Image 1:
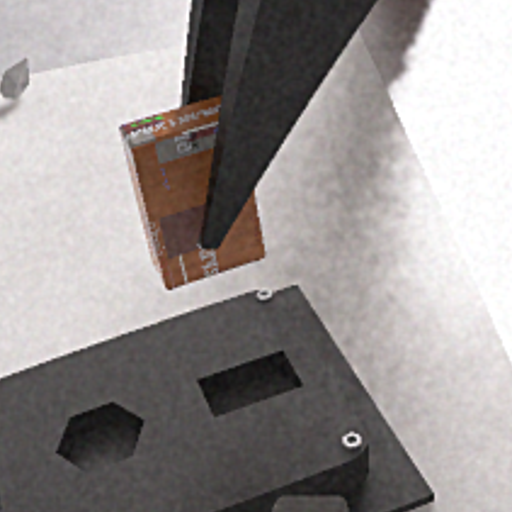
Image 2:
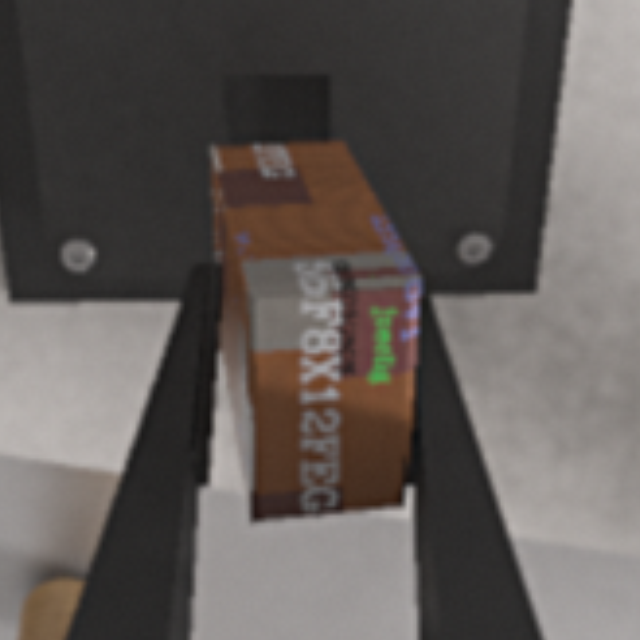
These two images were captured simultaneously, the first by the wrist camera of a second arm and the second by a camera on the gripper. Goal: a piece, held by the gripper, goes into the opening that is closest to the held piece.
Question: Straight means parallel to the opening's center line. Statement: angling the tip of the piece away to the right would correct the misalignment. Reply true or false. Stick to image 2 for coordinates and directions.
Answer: true
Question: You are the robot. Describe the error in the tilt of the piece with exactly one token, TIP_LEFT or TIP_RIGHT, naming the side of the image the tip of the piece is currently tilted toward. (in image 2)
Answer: TIP_LEFT
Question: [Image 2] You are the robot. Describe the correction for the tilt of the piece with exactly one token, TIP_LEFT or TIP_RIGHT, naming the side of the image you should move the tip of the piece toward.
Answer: TIP_RIGHT
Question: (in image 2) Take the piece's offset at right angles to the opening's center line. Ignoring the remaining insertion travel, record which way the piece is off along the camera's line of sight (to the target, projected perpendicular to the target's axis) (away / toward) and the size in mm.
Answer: Toward, 5.6 mm
